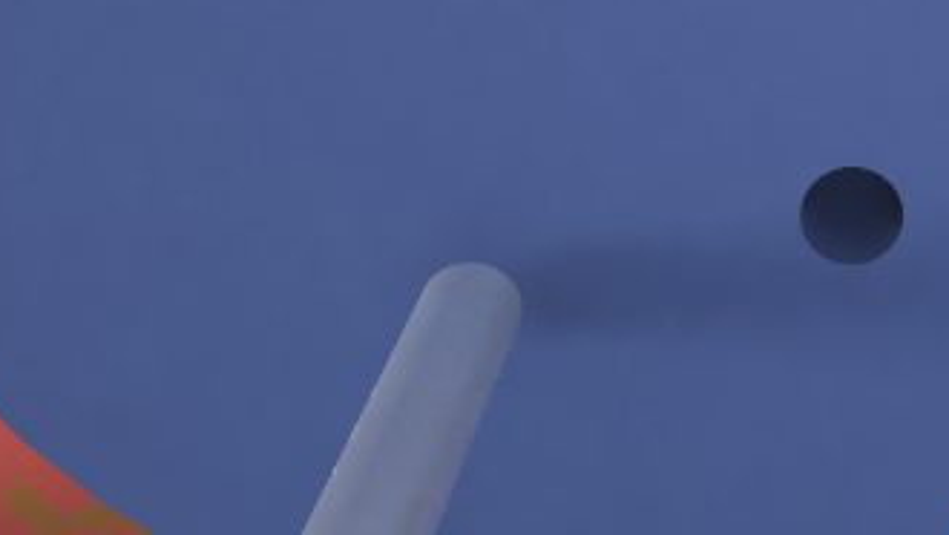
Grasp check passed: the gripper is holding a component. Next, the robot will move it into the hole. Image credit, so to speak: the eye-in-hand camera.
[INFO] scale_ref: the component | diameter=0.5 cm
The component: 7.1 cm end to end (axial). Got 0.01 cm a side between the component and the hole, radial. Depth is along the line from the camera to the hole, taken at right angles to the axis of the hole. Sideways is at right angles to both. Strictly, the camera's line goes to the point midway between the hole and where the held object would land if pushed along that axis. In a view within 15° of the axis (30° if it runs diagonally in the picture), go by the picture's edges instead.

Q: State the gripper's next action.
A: Swing the component's rear end 3° to the left and 3° nearer to the camera, pivoting on its tip. Move the component 15.9 mm to the right and 10.9 mm nearer to the camera. Then guide it straight in.
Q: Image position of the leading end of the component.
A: (470, 308)
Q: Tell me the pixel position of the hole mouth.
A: (851, 216)
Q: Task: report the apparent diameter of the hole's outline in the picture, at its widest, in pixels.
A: 104 px
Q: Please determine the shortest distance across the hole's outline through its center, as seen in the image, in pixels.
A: 98 px
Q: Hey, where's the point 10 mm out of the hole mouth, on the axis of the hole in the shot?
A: (834, 290)
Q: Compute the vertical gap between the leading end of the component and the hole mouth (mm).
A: 2.0 mm
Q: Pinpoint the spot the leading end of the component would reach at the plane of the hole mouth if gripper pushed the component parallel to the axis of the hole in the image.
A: (480, 293)
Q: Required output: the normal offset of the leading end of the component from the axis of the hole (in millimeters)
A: 19.3 mm
